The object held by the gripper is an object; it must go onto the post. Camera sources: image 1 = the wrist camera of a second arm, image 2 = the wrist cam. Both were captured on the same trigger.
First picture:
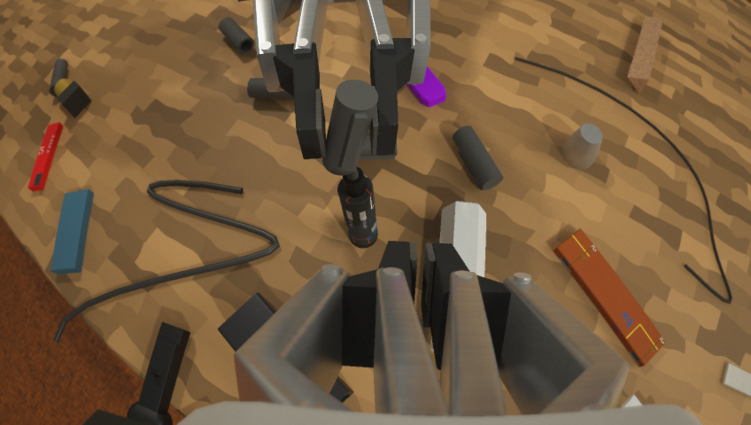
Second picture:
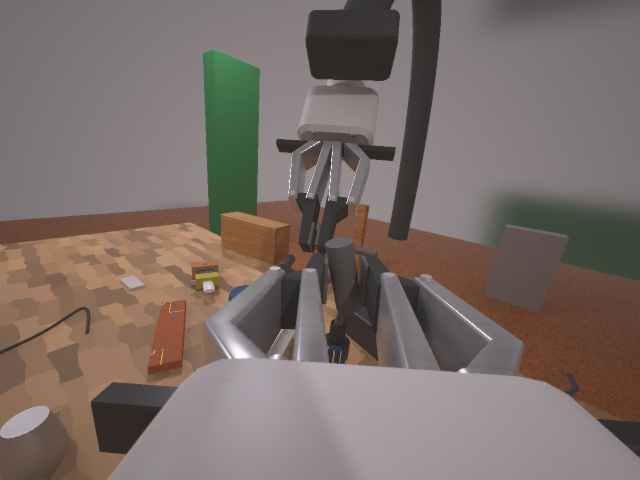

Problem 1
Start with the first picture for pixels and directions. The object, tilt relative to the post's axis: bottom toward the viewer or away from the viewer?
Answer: Toward

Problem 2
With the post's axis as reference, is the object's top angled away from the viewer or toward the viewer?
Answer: Away
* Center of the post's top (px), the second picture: [340, 311]
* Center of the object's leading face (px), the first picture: [339, 161]
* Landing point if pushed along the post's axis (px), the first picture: [340, 166]
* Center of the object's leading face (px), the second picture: [348, 306]
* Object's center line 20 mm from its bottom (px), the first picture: [347, 131]
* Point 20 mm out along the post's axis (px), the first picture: [346, 139]
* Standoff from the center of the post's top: 4.3 mm
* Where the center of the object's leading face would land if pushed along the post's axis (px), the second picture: [347, 312]
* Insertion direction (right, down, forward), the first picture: [0.04, 0.41, 0.91]
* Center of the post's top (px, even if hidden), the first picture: [351, 165]

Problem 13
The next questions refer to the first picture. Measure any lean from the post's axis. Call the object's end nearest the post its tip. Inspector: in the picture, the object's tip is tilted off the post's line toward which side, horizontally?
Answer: Left

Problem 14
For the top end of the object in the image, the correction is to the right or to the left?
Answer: left
